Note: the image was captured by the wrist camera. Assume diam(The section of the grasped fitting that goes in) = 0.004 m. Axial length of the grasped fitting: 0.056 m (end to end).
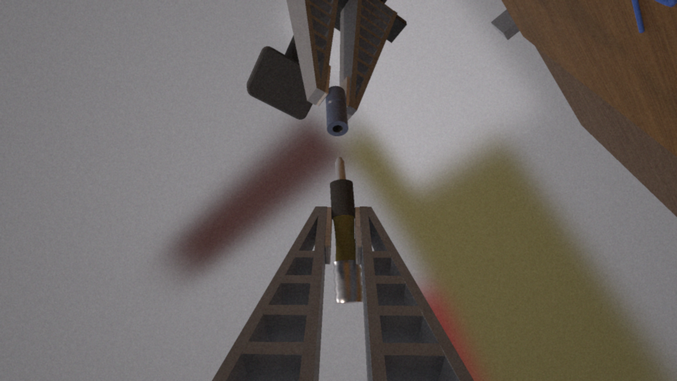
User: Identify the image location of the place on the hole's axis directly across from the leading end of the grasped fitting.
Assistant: (339, 158)
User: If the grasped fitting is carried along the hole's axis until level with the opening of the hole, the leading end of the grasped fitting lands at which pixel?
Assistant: (337, 128)
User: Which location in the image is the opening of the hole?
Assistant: (337, 128)
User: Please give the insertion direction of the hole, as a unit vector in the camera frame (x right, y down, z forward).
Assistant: [-0.05, -0.83, 0.55]
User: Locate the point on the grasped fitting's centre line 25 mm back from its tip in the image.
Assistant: (343, 217)
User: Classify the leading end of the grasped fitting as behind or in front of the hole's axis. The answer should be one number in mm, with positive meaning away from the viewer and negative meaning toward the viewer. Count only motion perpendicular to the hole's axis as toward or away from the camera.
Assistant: -0.1
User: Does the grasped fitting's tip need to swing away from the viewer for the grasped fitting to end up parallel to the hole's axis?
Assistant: yes
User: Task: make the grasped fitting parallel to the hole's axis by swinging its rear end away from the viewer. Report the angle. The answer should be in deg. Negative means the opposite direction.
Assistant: -12
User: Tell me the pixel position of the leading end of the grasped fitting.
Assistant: (339, 158)
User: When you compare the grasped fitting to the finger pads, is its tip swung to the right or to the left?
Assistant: left
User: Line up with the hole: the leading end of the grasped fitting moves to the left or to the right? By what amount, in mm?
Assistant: 0.0 mm
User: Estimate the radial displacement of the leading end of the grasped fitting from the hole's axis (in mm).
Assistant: 0.1
